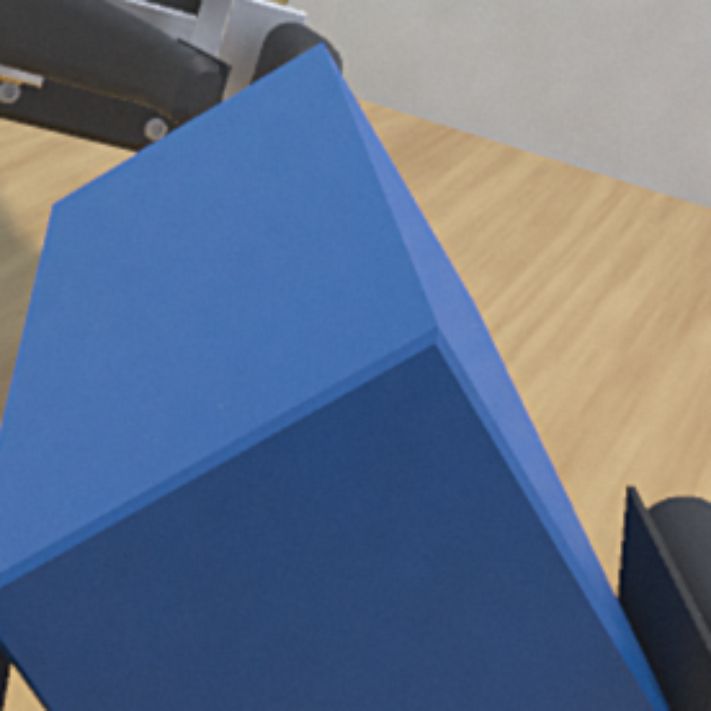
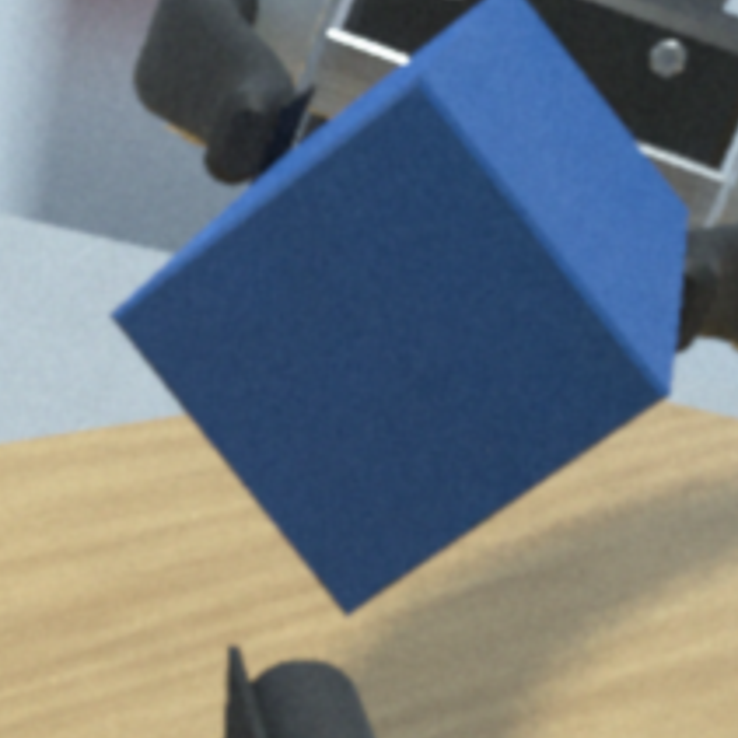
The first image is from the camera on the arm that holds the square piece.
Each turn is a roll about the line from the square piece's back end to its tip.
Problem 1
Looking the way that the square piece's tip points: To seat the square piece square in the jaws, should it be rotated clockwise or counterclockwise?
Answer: clockwise

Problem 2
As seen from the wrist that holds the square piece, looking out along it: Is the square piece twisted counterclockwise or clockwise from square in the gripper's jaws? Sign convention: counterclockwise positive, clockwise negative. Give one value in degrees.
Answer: 31

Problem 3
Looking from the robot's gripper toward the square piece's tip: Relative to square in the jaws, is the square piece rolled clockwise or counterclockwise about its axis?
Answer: counterclockwise
